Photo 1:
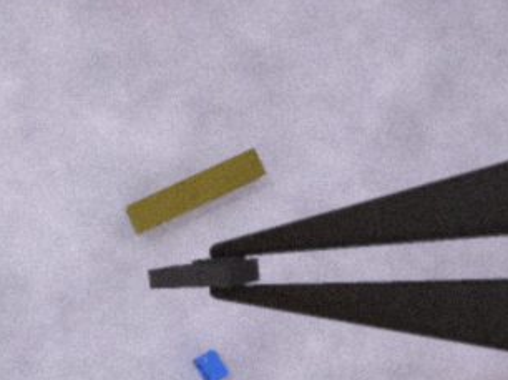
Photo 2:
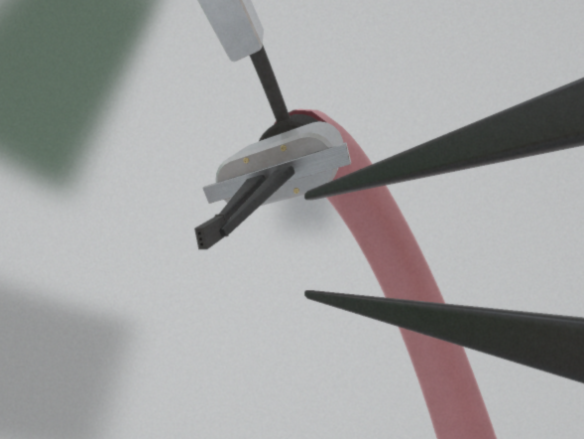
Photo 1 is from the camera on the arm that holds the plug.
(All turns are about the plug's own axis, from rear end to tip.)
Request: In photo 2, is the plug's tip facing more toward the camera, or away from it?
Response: Toward
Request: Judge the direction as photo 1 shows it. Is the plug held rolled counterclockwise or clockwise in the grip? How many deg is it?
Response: 9.0° counterclockwise
